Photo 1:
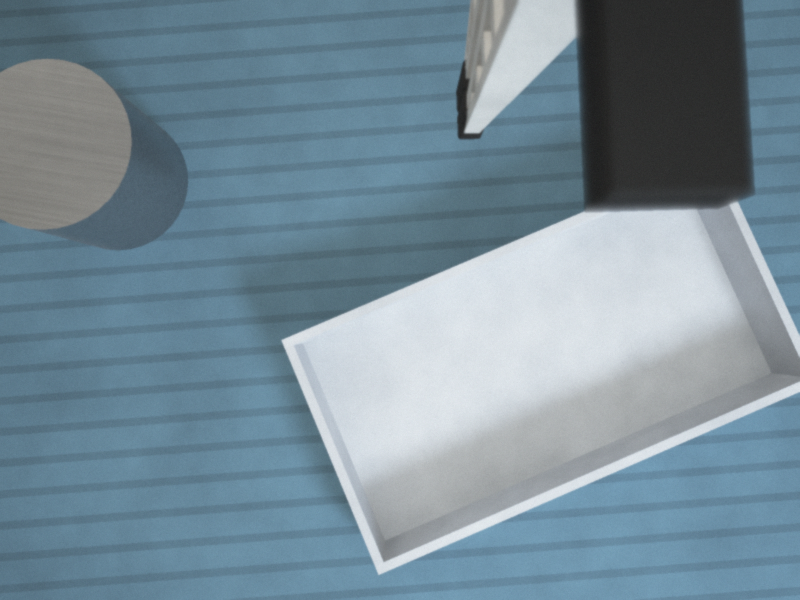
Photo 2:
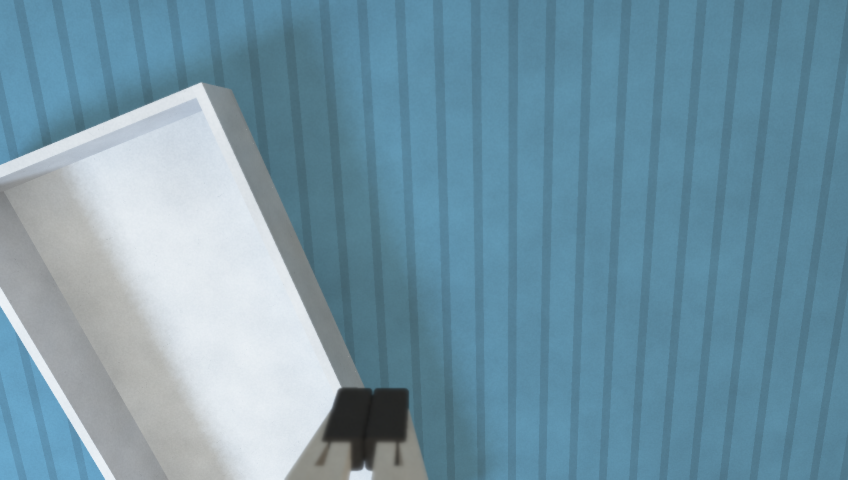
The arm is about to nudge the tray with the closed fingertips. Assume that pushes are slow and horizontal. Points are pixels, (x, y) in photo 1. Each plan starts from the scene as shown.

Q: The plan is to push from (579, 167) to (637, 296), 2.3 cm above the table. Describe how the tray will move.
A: It slides, and turns clockwise by about 20° (seen from above).

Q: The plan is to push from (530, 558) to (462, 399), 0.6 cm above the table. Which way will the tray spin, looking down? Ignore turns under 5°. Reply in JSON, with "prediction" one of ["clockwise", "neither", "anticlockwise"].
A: {"prediction": "clockwise"}

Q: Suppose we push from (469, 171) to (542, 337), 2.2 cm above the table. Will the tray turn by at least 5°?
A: No.

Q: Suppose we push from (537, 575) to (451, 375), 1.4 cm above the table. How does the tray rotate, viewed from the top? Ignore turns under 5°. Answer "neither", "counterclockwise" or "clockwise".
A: clockwise

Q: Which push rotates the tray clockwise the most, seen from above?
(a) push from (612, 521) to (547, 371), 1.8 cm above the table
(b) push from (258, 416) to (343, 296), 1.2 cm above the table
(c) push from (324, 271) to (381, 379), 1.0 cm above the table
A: (b)

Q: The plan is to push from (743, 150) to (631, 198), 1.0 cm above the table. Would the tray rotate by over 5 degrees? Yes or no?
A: Yes

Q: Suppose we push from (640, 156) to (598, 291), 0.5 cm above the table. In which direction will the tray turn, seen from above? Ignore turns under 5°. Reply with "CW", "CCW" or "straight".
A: CW

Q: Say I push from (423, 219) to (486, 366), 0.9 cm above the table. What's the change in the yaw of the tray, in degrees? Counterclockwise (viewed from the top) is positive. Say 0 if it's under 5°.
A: 22

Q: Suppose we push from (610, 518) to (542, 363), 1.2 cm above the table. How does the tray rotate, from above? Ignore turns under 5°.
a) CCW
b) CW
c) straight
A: c

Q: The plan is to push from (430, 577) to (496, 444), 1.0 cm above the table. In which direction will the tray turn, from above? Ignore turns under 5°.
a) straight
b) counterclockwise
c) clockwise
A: c

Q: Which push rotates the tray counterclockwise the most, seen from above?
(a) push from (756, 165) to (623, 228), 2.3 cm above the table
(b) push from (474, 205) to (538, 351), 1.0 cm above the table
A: (a)
